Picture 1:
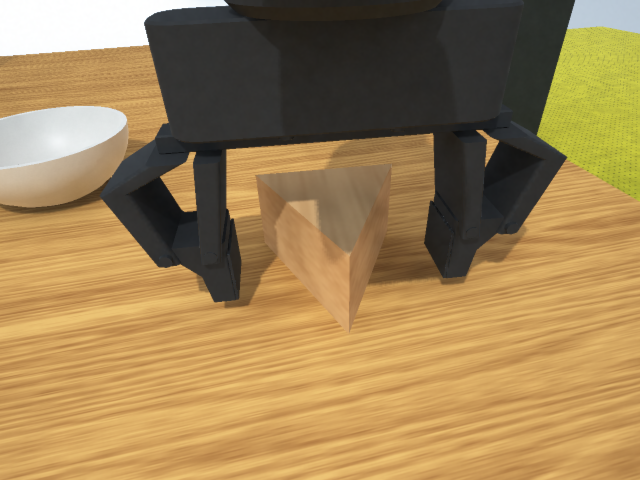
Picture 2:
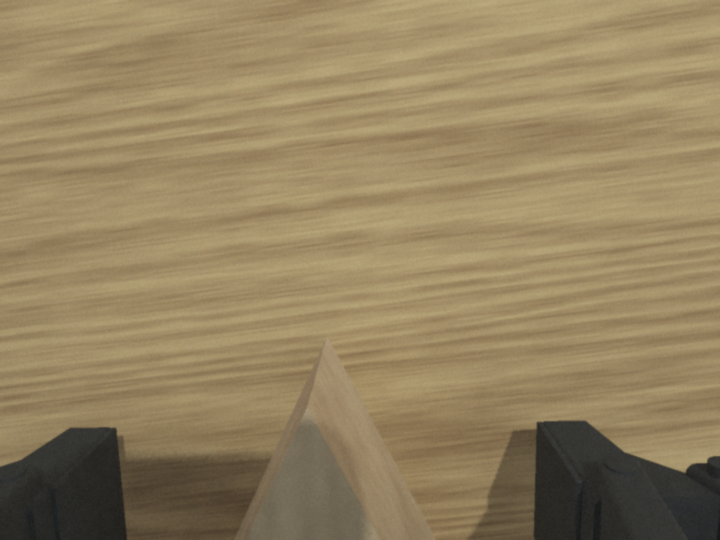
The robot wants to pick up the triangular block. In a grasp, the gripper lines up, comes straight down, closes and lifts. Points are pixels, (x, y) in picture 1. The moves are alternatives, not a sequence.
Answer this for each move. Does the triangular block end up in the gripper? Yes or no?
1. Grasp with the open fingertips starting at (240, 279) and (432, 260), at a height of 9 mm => Yes
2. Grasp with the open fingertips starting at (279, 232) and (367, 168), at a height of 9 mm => No
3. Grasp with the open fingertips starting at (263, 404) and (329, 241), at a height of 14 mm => No
